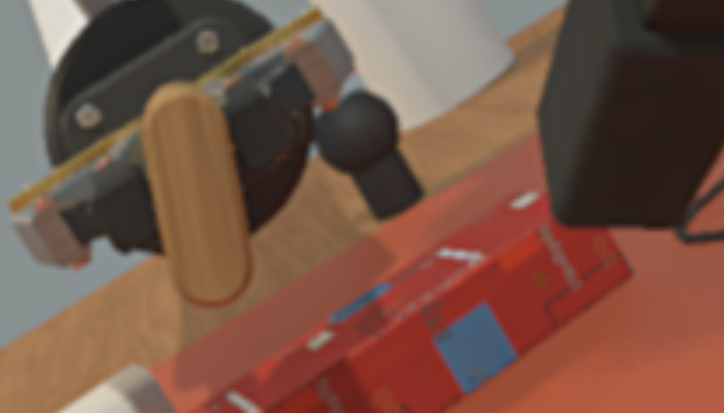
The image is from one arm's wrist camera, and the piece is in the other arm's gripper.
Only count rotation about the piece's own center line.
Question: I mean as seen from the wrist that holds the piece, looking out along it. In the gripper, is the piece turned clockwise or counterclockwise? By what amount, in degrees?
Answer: 21° counterclockwise
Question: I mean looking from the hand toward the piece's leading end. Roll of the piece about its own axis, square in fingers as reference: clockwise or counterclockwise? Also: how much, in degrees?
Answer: 21° counterclockwise
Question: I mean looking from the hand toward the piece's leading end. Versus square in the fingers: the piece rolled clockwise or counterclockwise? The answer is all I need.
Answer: Counterclockwise
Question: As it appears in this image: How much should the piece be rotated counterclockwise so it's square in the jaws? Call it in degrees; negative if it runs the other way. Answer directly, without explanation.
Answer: +21
